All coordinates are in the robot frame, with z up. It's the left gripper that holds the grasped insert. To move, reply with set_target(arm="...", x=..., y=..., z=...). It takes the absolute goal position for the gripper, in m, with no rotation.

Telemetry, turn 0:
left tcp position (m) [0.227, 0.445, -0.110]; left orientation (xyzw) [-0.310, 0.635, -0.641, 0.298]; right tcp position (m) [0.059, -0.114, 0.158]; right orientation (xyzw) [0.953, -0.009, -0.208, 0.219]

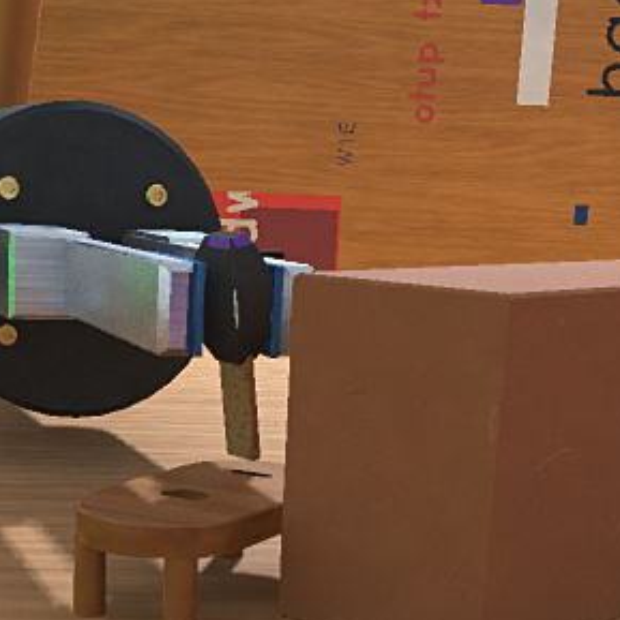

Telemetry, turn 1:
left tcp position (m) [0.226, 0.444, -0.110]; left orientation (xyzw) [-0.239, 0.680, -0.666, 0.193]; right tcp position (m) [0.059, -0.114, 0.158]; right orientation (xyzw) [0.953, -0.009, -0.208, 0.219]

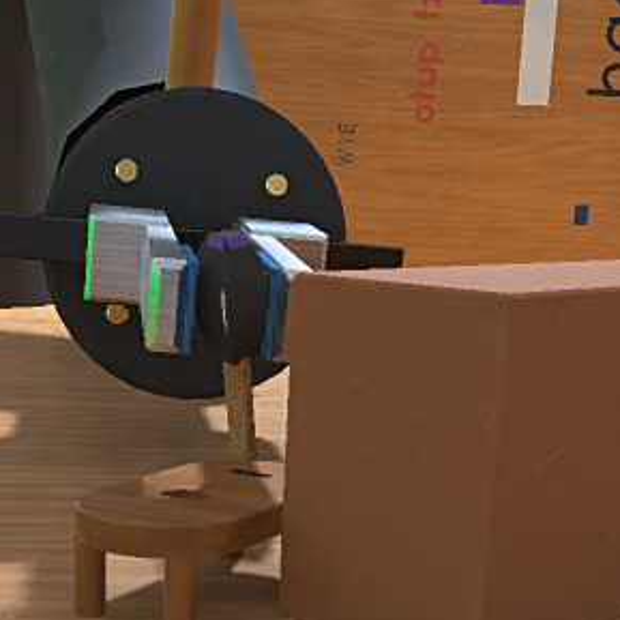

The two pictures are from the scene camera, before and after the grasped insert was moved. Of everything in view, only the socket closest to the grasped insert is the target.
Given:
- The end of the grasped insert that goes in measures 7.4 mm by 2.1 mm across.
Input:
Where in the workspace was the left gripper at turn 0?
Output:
[0.227, 0.445, -0.110]

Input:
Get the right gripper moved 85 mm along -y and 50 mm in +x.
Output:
set_target(arm="right", x=0.109, y=-0.199, z=0.158)
